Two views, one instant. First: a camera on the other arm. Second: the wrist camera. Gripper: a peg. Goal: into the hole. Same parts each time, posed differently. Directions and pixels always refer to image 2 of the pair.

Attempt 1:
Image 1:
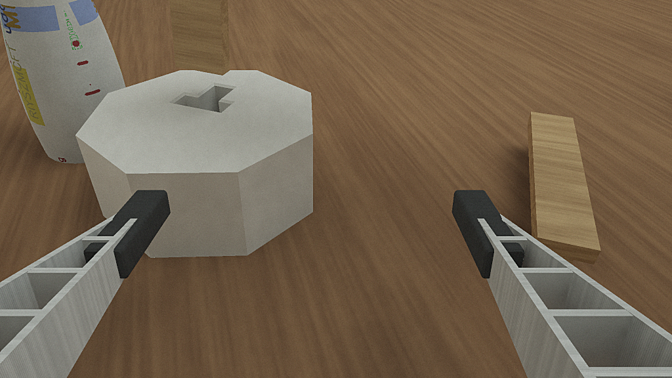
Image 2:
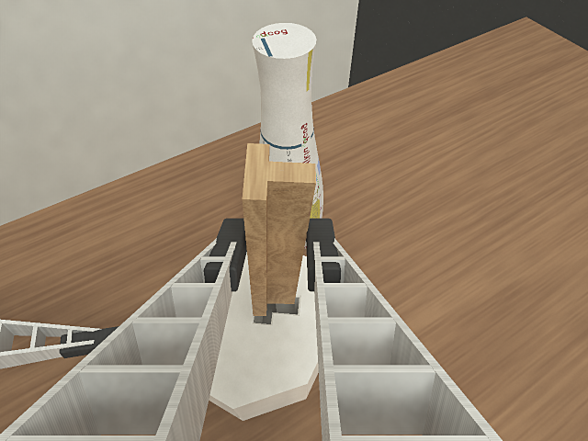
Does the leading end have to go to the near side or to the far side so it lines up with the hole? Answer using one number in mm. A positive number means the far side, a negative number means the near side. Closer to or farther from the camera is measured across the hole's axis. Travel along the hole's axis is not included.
3
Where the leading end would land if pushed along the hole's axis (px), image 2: [275, 308]
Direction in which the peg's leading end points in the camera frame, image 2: [-0.07, 0.53, 0.85]

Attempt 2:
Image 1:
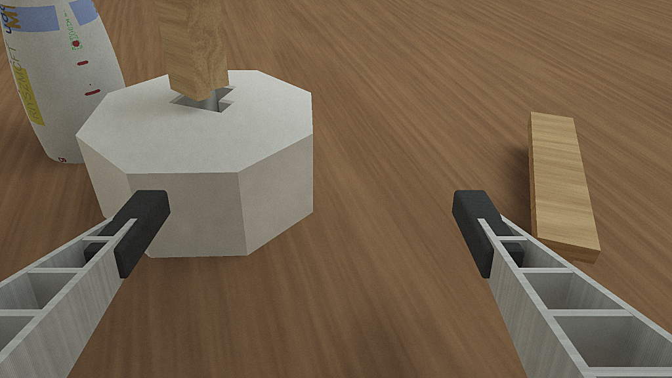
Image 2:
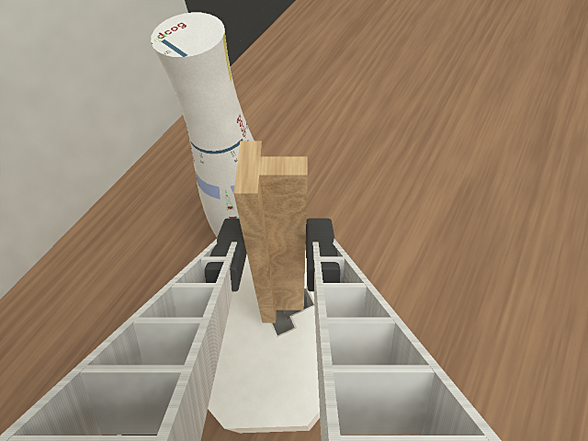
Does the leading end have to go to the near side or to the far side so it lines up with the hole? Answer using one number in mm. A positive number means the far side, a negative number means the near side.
0
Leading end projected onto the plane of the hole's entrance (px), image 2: [284, 306]
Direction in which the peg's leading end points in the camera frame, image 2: [0.00, 0.57, 0.82]

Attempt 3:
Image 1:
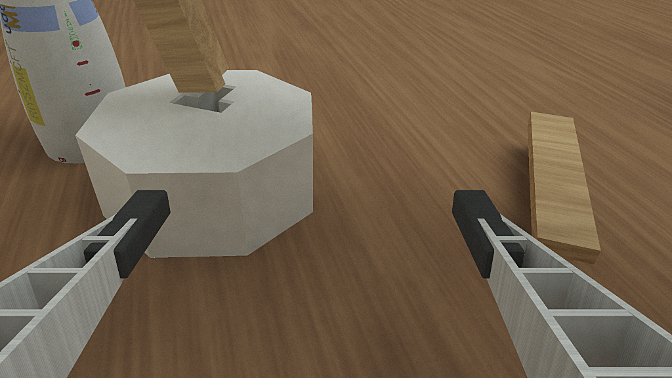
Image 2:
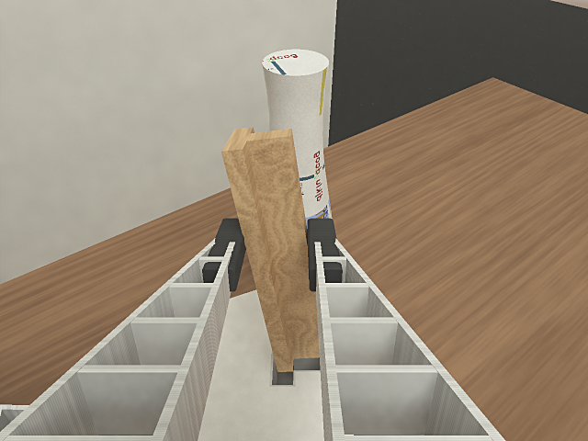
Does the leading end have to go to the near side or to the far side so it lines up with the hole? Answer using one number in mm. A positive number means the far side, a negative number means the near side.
0
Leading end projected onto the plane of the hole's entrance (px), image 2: [302, 358]
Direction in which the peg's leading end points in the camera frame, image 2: [0.14, 0.85, 0.51]

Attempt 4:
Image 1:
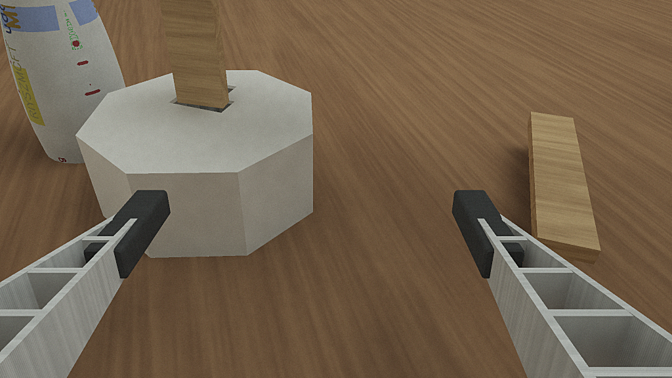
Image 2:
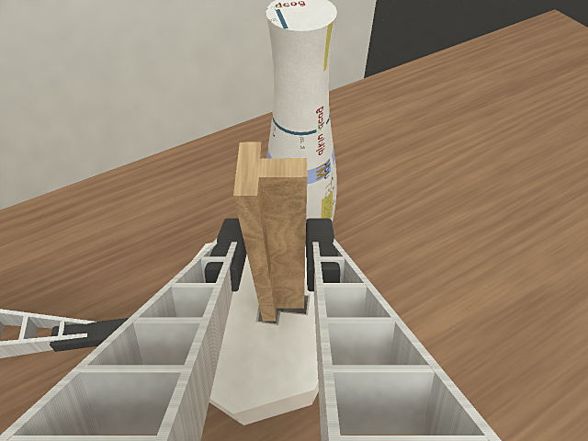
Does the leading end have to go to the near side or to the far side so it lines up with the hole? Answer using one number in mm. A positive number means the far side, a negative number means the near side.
0
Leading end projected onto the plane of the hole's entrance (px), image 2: [283, 301]
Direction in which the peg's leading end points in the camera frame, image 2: [0.00, 0.56, 0.83]

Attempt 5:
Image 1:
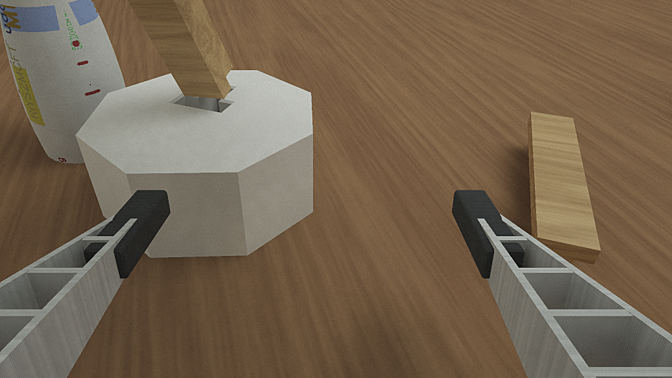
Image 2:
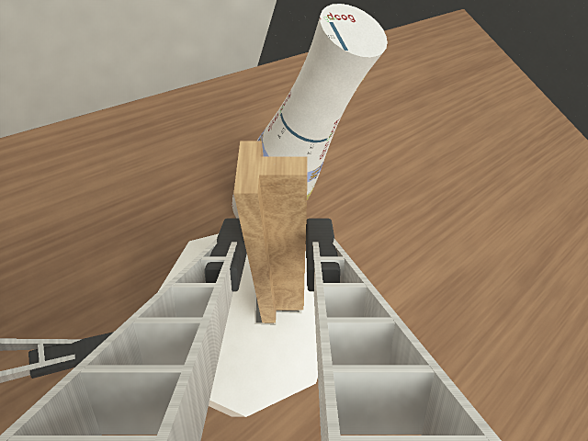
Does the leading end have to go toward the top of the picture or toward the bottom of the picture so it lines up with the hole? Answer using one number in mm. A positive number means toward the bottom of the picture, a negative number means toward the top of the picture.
-3
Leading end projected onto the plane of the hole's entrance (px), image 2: [279, 306]
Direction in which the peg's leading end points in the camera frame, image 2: [0.00, 0.57, 0.82]

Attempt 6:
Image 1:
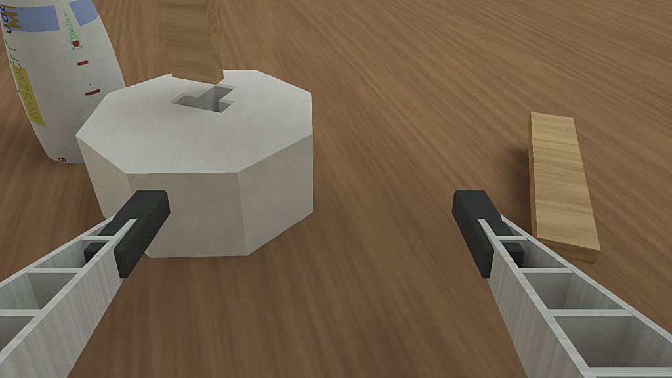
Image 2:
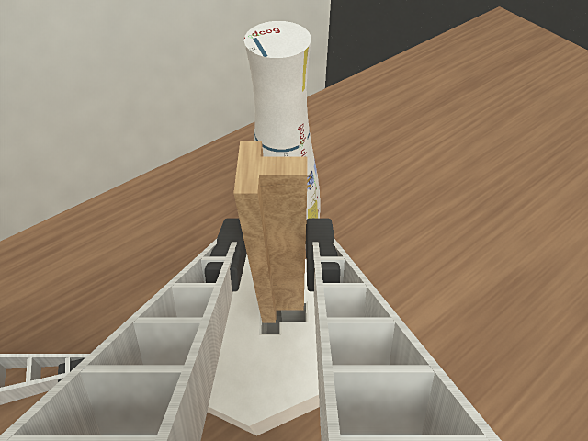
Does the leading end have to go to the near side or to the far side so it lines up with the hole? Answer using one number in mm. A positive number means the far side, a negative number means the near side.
0
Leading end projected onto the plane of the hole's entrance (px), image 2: [284, 311]
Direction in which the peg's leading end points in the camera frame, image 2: [0.00, 0.57, 0.82]
